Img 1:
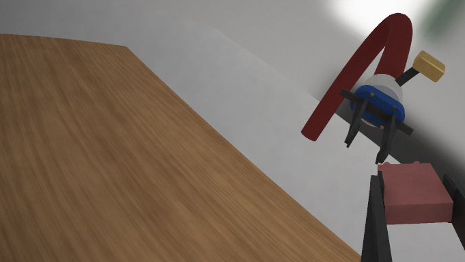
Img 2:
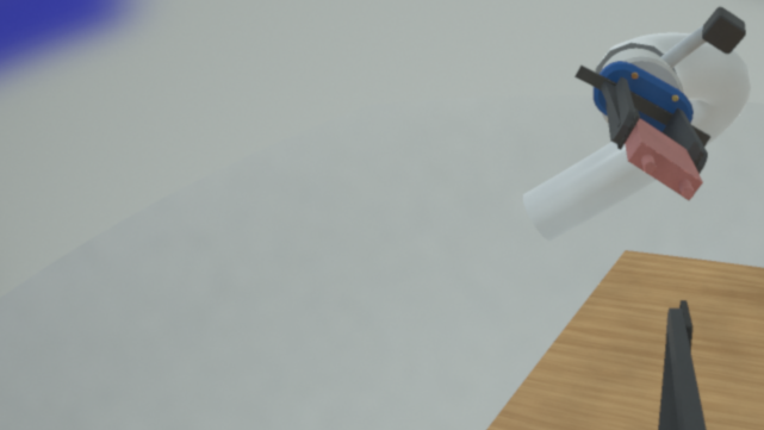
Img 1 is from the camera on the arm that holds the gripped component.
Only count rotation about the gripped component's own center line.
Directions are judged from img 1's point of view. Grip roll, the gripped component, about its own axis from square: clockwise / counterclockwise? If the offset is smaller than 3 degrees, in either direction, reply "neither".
Counterclockwise
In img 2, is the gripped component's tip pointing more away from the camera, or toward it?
Toward
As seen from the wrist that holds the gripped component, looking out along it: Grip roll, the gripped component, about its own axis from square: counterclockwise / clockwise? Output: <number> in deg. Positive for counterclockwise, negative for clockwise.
5
